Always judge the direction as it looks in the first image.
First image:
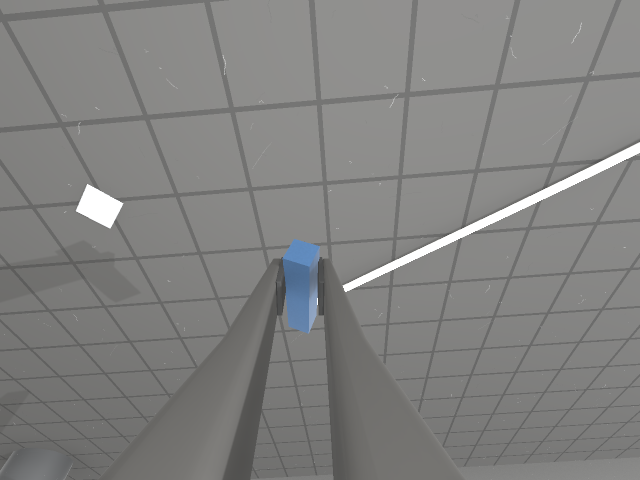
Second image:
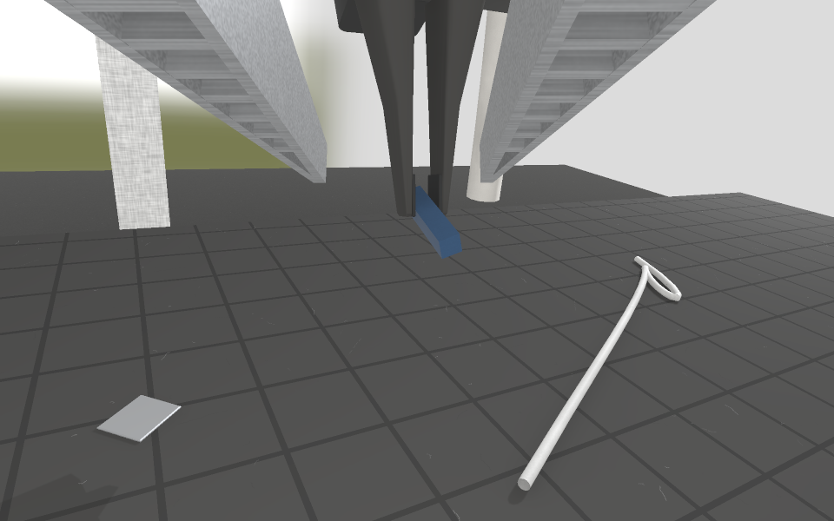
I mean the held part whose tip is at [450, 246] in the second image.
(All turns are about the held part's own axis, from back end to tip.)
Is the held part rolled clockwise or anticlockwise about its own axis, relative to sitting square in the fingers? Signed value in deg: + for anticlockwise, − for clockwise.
-21
